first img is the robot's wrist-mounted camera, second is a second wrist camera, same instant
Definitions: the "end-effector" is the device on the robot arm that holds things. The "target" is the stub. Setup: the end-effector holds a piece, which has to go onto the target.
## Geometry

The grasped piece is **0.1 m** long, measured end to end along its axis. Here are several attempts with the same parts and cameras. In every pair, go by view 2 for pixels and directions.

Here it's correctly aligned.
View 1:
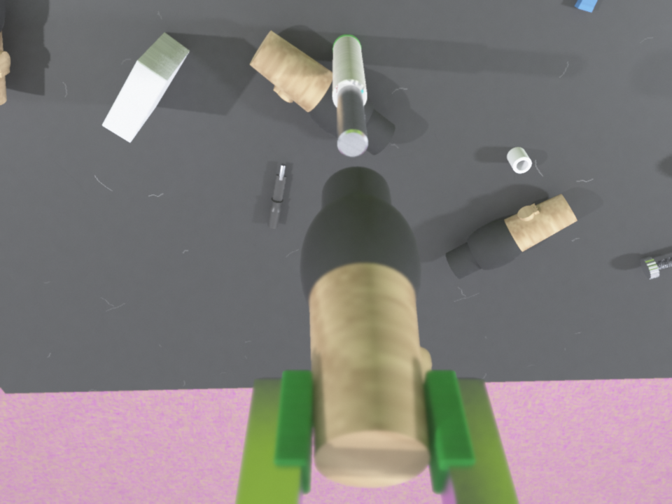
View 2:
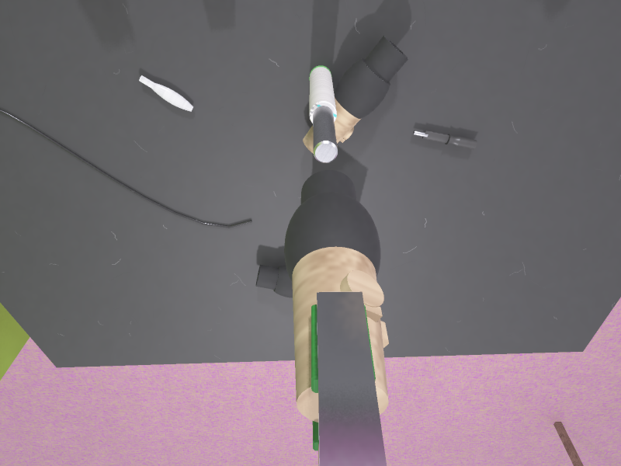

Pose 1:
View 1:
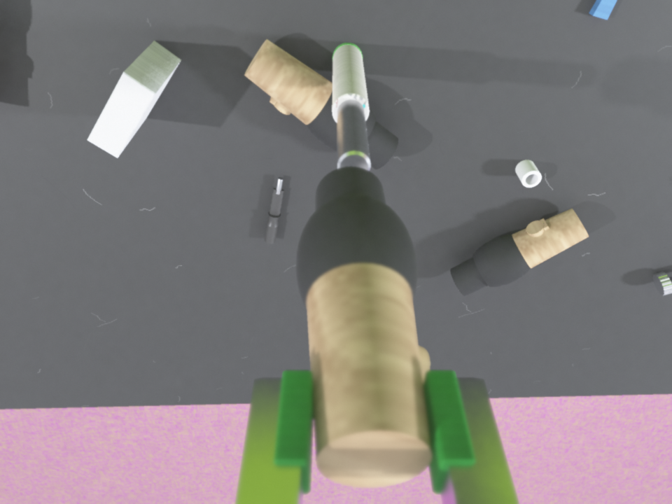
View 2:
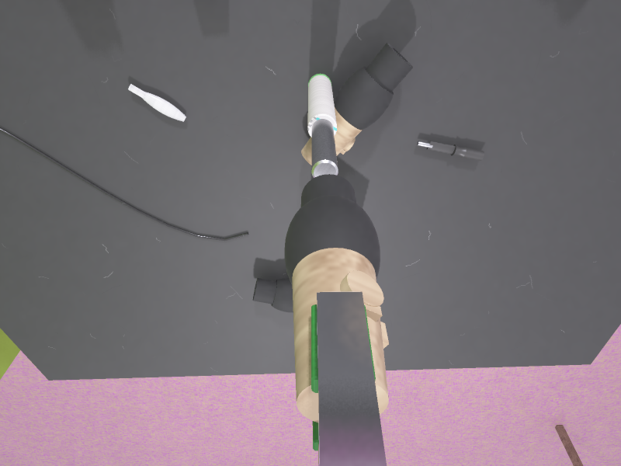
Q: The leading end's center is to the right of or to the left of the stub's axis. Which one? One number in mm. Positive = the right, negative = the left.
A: 1
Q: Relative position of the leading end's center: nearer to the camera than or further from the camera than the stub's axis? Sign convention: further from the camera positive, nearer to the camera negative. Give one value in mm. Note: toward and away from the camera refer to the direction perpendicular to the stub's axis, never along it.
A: 2
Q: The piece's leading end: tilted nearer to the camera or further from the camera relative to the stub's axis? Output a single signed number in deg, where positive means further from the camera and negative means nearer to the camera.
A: 2
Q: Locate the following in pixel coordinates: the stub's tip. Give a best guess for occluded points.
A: [324, 172]

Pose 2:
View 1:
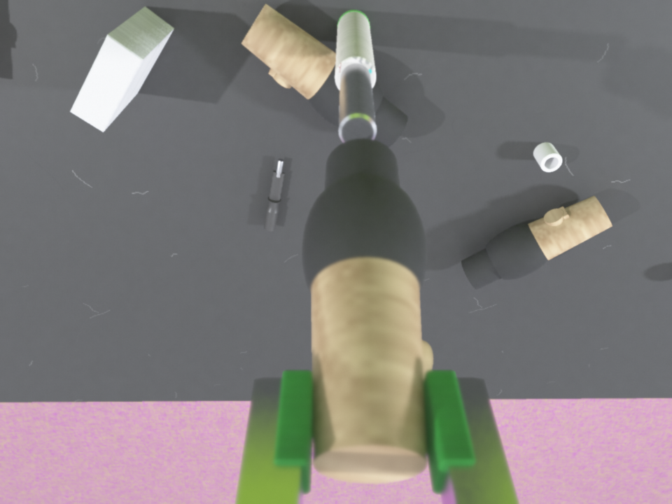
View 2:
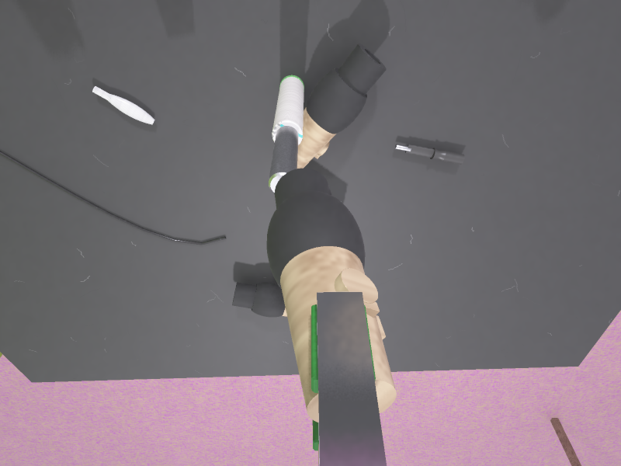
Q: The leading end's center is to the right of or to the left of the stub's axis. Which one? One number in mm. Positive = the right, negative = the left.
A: 9
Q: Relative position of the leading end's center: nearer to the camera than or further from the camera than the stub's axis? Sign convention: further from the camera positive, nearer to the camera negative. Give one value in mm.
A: -2
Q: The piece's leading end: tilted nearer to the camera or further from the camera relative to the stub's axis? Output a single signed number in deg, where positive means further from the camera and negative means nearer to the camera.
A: 1
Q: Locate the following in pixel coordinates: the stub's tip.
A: [282, 185]

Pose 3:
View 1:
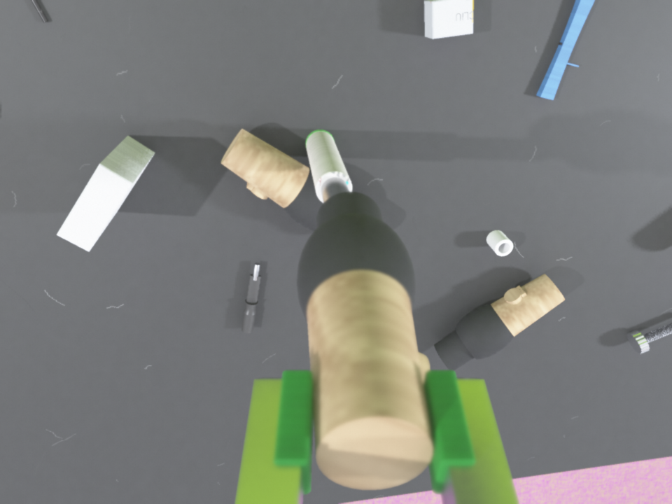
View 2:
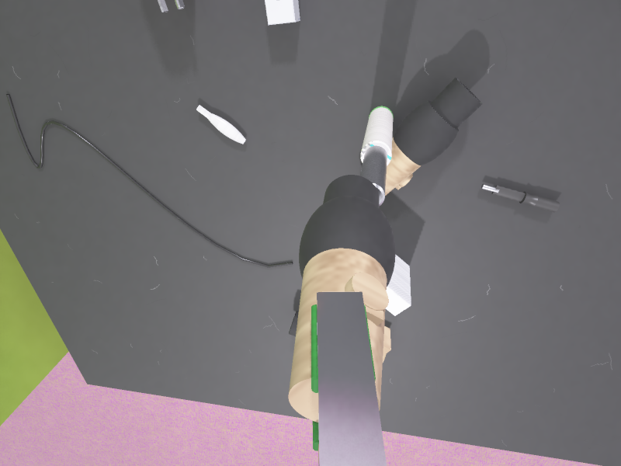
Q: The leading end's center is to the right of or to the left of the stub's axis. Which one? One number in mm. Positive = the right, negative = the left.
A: -8
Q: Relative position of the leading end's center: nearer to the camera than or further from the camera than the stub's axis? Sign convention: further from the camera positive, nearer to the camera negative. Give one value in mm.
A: 1
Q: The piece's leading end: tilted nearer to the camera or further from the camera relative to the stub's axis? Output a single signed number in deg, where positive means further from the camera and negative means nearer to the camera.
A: -5
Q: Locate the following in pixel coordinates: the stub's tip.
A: [370, 197]

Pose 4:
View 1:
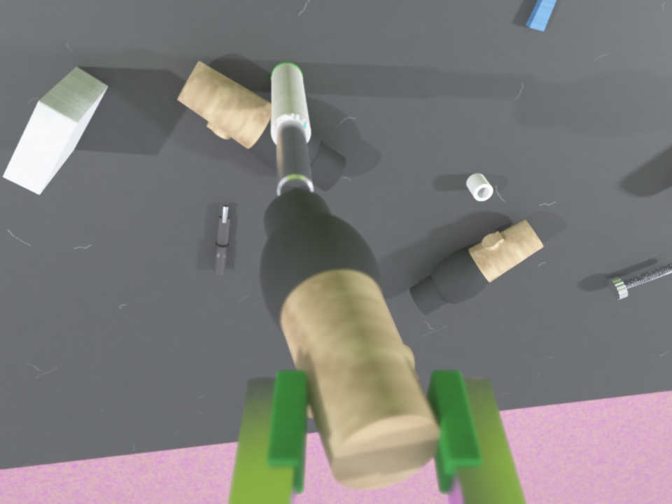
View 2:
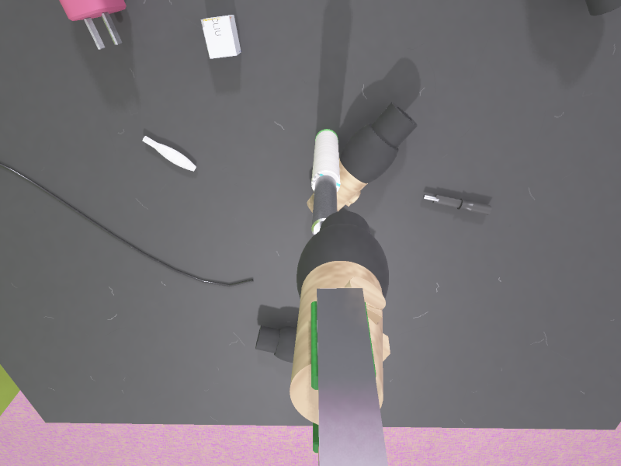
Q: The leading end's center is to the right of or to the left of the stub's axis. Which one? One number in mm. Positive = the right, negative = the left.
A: 10
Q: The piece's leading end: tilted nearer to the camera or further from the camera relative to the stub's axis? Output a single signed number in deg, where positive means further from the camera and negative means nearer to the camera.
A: 9
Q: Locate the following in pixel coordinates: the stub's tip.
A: [324, 230]
